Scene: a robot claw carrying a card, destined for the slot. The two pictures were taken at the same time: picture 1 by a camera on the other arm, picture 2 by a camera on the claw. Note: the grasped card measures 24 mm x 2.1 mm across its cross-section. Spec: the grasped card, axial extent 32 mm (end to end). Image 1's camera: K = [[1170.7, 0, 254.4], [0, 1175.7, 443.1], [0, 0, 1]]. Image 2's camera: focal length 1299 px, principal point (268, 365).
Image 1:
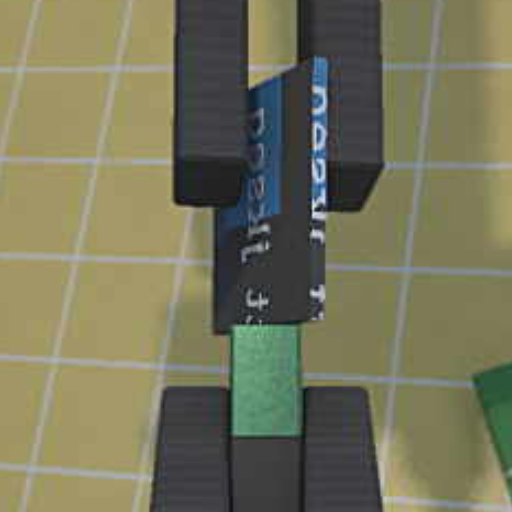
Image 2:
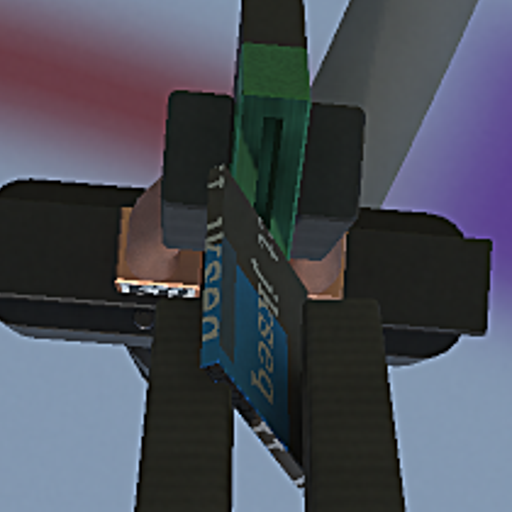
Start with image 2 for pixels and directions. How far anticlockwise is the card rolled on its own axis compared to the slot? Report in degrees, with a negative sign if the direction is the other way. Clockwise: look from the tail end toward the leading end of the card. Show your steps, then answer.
Across its leading end, its midline runs from (253, 235) to (268, 230)
Matched to the slot, that would run from (252, 232) to (269, 233)
So it's rolled about 32° anticlockwise
Final answer: 32

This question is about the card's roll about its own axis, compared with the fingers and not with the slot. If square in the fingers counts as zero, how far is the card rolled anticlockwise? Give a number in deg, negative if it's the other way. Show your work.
Across its leading end, its midline runs from (253, 235) to (268, 230)
Square in the fingers, that would run from (252, 232) to (269, 232)
So it's rolled about 26° anticlockwise
Final answer: 26

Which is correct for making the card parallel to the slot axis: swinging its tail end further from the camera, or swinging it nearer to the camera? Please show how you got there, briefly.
If it were straight, the card would be seen about 32° from end-on
It's seen about 42° from end-on
Its tail end leans 42 - 32 = 10° further from the camera, so its leading end points nearer to the camera
Final answer: nearer

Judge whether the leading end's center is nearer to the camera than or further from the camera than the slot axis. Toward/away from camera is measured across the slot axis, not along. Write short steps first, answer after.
Image 2: leading end at (261, 232), slot at (263, 203)
Image 1: leading end at (264, 328), slot at (264, 354)
Let g be the gap along the axis, d the offset away from image 2's camera, and s the offset to the right in image 2
s ≈ -0.3 mm
In image 2 it looks 3.7 mm out along the axis: 0.52 g + 0.86 d = 3.7
In image 1 it looks 3.4 mm out along the axis: 0.97 g + 0.25 d - 0.03 s = 3.4
Solving: g = 2.8 mm, d = 2.6 mm
Final answer: further

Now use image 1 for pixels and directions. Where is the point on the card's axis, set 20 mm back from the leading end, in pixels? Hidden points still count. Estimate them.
(266, 174)

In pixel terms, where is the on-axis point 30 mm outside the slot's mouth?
(264, 140)

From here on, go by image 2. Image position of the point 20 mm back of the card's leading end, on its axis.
(261, 349)

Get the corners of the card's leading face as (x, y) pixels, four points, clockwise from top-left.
(209, 169), (224, 163), (308, 290), (294, 295)

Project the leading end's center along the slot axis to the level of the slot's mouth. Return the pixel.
(261, 221)

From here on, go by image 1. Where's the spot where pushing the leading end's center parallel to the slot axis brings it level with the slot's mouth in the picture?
(264, 349)
